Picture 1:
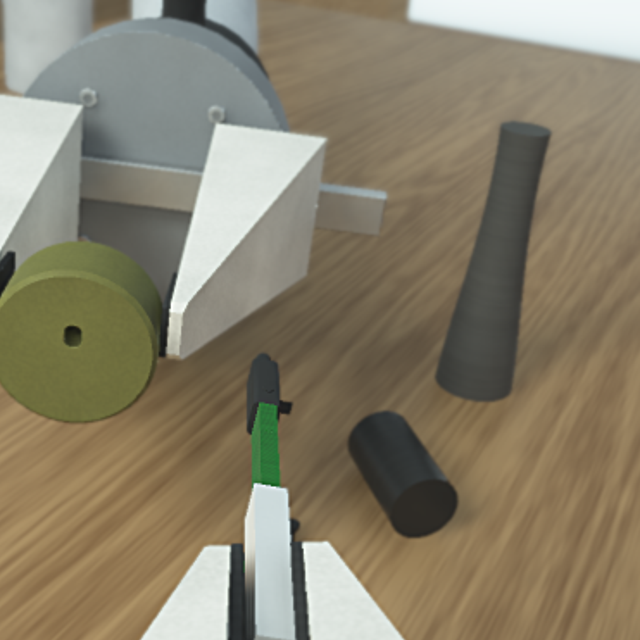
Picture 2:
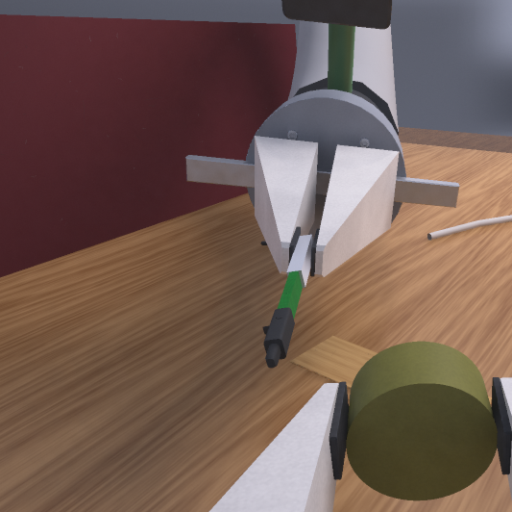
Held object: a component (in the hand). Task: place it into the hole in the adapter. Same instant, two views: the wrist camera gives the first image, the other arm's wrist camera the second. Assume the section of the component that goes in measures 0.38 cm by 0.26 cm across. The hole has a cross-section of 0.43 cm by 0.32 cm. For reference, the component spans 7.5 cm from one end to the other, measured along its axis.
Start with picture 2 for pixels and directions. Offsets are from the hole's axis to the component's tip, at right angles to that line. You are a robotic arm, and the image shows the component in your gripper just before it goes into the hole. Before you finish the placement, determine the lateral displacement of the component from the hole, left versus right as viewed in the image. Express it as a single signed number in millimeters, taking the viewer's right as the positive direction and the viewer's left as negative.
-34.5 mm
